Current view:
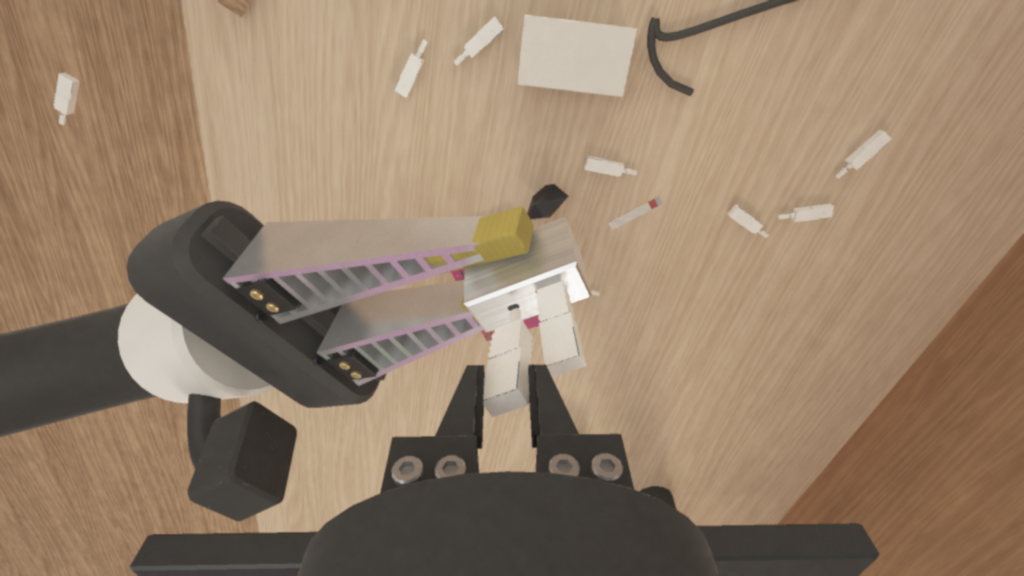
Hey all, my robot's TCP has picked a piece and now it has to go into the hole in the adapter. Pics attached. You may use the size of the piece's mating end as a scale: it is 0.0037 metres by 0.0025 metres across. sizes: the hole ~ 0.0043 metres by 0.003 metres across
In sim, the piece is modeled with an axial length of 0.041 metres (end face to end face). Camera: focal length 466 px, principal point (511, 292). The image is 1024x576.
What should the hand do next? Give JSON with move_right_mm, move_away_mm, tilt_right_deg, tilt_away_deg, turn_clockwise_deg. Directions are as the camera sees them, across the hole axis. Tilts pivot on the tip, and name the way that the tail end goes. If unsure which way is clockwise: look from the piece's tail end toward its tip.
{"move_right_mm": -0.5, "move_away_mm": 2.6, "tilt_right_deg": 7, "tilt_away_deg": 15, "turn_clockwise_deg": 4}

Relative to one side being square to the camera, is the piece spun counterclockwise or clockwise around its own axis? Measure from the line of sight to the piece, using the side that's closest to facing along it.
counterclockwise

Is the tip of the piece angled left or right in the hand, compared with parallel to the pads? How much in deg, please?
right, 5 deg

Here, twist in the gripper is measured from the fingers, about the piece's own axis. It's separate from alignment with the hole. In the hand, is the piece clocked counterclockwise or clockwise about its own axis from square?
counterclockwise
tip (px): (515, 312)
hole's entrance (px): (513, 307)
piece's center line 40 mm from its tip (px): (504, 399)
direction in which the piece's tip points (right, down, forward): [0.07, -0.49, 0.87]
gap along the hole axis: 4.7 mm
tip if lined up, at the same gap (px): (514, 317)
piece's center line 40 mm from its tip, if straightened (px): (526, 424)
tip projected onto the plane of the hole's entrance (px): (514, 301)
